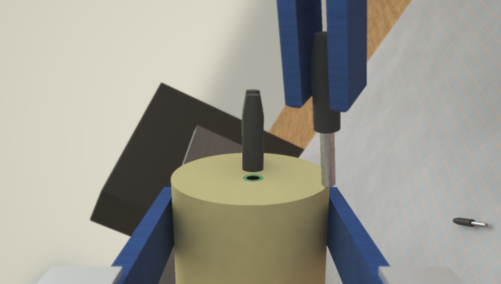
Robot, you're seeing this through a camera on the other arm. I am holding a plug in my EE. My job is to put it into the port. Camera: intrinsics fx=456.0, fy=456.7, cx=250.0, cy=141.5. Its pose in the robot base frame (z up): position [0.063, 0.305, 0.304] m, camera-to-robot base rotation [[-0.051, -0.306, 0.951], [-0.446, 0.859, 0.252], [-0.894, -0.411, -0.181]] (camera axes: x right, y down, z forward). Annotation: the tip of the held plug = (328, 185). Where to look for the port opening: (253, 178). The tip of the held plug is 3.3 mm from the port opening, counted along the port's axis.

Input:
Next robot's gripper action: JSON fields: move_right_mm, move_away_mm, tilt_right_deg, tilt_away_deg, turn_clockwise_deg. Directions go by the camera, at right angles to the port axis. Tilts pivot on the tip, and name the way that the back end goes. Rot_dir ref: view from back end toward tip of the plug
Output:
{"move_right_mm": -23.0, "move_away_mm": 13.9, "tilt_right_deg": 5, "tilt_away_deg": 10, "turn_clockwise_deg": 0}

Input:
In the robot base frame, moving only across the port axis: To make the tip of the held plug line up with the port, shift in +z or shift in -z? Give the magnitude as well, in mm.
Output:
+z, 18.3 mm

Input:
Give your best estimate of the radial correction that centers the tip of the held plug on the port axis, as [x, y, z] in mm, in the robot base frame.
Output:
[16.9, 10.1, 18.3]

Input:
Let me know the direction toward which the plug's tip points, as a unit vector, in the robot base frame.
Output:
[0.11, 0.84, -0.53]

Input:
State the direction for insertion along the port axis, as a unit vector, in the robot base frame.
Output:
[-0.05, 0.89, -0.44]
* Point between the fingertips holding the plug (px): (327, 98)
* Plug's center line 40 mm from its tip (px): (324, 48)
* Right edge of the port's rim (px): (259, 178)
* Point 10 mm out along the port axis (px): (253, 148)
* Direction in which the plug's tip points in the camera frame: [0.09, 0.91, 0.41]
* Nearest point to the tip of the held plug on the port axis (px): (253, 168)
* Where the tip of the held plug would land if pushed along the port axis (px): (328, 196)
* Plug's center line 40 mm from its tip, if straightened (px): (335, 43)
